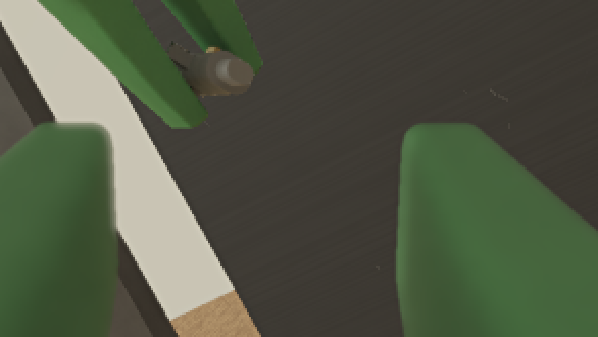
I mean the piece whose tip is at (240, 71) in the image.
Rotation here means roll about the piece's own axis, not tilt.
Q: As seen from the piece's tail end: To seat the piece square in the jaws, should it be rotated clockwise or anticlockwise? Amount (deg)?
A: 21° anticlockwise
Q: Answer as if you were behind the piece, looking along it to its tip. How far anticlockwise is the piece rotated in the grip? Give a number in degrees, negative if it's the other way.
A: -21
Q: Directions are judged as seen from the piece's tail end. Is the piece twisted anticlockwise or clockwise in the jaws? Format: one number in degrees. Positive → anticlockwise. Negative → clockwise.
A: -21
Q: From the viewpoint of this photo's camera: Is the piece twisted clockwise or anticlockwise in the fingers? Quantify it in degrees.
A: 21° anticlockwise
